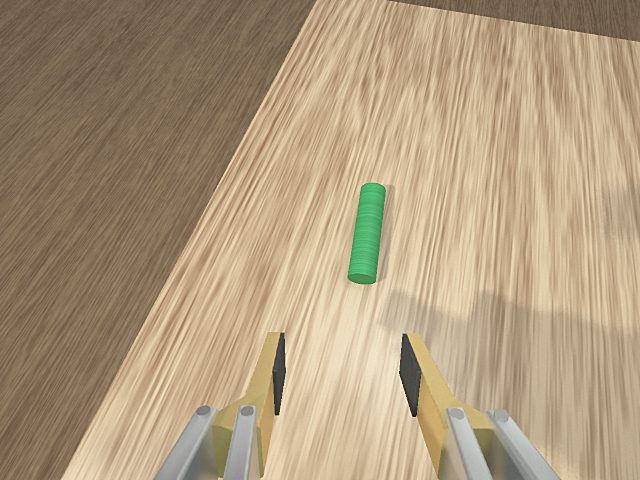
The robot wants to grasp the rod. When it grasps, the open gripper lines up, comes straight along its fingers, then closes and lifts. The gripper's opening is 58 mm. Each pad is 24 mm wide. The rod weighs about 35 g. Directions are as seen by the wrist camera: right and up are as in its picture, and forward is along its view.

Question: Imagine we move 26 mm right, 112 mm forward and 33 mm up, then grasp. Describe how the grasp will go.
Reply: It's held firmly, and lifts cleanly.

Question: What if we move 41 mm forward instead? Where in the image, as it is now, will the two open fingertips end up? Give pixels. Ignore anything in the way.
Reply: [291, 331] and [385, 332]

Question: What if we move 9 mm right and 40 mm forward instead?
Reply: [307, 331] and [400, 332]
